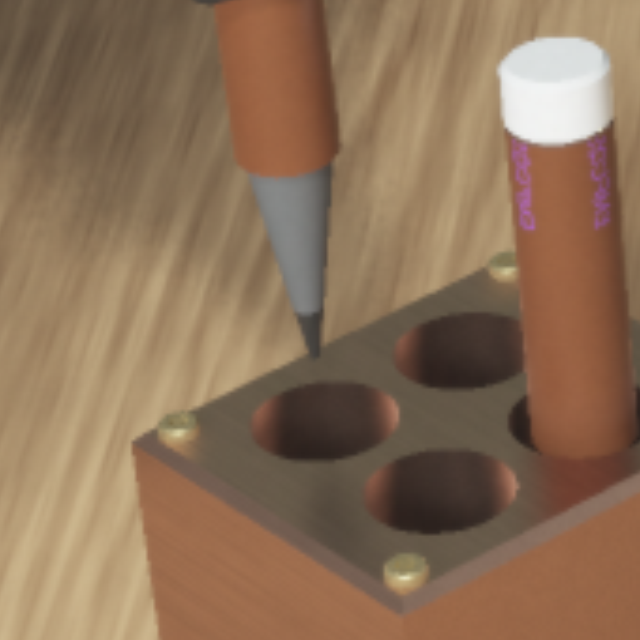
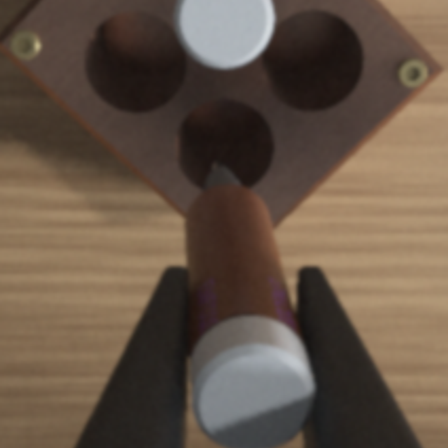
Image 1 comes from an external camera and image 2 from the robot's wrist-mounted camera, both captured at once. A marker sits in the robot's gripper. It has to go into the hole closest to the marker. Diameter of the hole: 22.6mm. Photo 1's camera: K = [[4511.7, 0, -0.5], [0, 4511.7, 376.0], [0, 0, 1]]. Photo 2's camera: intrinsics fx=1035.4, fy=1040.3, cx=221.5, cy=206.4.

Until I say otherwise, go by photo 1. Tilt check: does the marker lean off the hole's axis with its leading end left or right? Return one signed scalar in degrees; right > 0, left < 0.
1
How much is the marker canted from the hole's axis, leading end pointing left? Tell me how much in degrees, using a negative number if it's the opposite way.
-1
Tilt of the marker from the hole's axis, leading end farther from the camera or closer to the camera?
Farther
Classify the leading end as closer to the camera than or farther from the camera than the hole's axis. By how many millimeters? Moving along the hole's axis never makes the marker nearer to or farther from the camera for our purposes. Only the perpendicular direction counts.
1.5 mm farther
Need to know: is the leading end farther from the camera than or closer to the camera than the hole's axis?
Farther
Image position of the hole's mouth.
[324, 421]
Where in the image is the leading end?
[315, 356]
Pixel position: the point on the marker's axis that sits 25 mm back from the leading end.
[296, 216]
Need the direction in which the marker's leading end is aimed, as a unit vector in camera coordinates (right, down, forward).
[0.15, 0.82, 0.55]
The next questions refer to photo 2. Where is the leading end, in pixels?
[218, 164]
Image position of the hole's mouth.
[224, 147]
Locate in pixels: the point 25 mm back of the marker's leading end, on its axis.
[223, 203]
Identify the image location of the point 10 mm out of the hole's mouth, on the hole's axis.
[224, 161]
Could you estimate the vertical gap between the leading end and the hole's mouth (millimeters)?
10.7
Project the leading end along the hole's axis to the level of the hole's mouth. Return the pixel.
[218, 150]
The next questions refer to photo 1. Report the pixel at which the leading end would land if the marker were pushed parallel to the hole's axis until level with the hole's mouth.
[322, 415]
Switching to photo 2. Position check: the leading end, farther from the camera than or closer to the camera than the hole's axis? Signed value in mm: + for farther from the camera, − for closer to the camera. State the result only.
0.6
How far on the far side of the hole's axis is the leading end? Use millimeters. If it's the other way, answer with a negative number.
0.6
